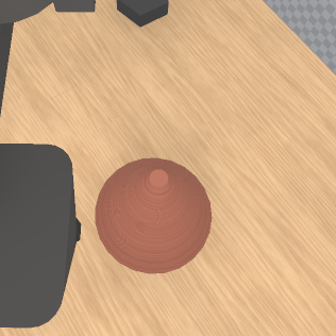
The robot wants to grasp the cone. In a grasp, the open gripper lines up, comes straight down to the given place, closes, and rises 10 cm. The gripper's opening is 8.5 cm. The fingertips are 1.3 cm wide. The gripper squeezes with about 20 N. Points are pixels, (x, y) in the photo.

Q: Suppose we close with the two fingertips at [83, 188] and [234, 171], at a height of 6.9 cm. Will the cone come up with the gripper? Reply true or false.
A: true
